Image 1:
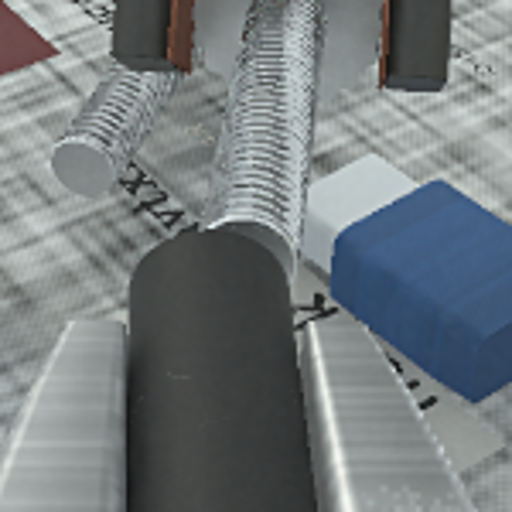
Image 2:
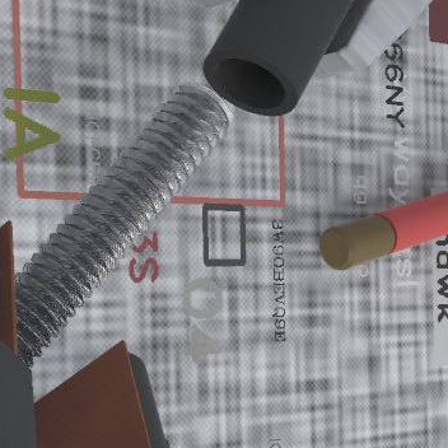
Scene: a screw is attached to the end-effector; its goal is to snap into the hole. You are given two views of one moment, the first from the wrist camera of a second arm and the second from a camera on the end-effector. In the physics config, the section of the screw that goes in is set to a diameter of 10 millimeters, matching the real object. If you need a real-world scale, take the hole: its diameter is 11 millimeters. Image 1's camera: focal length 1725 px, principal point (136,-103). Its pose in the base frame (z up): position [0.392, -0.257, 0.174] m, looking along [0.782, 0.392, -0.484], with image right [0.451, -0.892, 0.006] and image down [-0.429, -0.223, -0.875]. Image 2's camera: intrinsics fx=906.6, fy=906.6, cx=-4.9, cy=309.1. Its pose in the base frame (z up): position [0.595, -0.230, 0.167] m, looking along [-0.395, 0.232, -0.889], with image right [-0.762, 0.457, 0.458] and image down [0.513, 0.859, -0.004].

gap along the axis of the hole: 7 mm
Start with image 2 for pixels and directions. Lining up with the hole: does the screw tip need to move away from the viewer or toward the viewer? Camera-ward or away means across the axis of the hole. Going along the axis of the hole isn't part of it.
away
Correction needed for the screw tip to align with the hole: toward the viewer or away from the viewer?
away
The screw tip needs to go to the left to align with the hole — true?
no
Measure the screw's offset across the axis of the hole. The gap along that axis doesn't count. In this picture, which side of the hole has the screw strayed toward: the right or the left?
It has strayed toward the left.
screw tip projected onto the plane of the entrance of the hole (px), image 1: (250,306)
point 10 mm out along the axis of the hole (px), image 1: (204,228)
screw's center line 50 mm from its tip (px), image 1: (284,31)
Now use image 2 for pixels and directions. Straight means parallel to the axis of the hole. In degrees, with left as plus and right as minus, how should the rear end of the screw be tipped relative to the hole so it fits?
-10°
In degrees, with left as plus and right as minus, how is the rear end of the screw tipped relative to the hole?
+10°
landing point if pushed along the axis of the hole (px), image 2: (226,69)
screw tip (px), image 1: (245,261)
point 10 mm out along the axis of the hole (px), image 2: (217,140)
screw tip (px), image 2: (205,105)
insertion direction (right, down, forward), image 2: [0.50, -0.84, 0.19]
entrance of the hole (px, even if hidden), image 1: (208,295)
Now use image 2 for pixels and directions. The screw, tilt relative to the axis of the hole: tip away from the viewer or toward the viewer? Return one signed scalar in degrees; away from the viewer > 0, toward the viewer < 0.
+1
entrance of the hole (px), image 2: (249,84)
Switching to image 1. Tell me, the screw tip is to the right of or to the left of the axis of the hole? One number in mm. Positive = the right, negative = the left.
+4
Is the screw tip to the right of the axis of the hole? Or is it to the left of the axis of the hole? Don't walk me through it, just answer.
right
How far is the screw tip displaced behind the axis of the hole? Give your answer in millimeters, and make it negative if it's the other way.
+1
